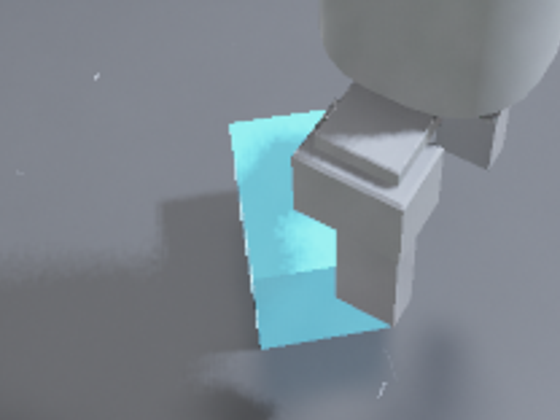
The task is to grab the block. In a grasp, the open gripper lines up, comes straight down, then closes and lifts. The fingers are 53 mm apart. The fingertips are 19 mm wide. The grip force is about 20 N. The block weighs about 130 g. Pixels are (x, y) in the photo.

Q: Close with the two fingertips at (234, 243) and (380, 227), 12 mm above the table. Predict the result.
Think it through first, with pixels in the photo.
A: Way in: clear.
The fingers overlap it by 36 mm from their tips.
Width at the pads: 46 mm
Once gripped, the pads press on it head-on.
Weight: about 130 g
Center of mass: (310, 225), 4 mm horizontally from the middle of where it's gripped
The pads can hold that.
Answer: It's held firmly, and lifts cleanly.
